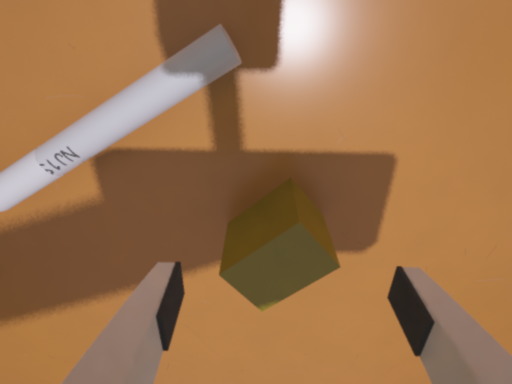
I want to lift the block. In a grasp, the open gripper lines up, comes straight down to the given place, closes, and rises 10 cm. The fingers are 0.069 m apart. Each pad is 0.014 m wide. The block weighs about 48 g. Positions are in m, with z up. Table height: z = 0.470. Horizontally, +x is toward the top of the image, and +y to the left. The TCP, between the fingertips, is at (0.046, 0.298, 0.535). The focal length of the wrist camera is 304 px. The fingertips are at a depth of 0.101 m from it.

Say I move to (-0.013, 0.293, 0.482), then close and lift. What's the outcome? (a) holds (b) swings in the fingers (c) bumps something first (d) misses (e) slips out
d

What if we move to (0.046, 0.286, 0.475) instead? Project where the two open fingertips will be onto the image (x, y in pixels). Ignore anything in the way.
(232, 191) and (368, 194)

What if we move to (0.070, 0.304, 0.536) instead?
(153, 217) and (388, 222)

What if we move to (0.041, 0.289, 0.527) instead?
(215, 269) and (404, 273)
